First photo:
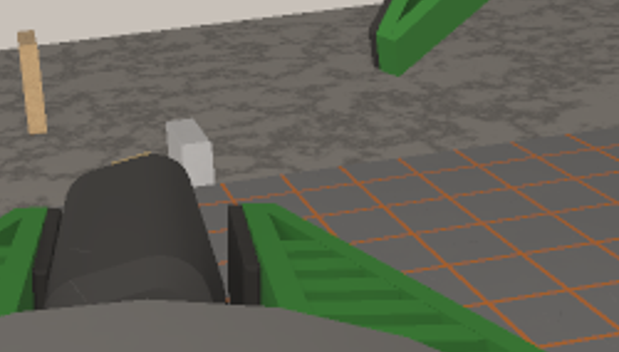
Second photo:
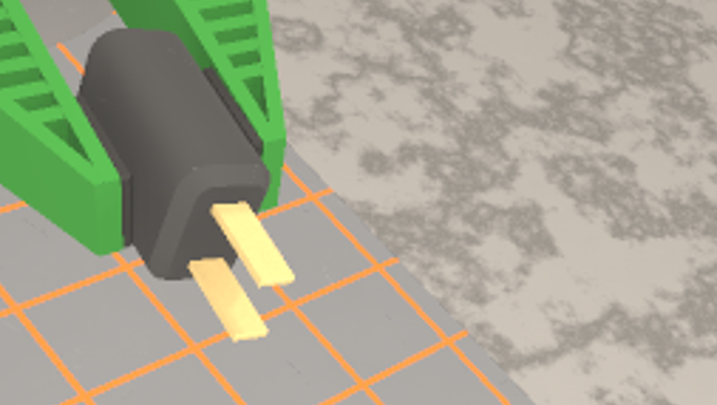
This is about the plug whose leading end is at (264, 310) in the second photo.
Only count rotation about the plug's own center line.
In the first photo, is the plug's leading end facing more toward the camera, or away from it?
Away
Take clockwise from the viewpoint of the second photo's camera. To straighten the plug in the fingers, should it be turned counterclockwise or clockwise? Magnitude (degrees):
Counterclockwise, 16°
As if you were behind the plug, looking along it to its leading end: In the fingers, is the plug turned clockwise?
No
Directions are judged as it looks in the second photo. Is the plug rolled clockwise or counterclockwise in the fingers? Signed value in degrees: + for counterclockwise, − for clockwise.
-16
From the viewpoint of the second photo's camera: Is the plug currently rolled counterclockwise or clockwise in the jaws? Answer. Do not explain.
Clockwise
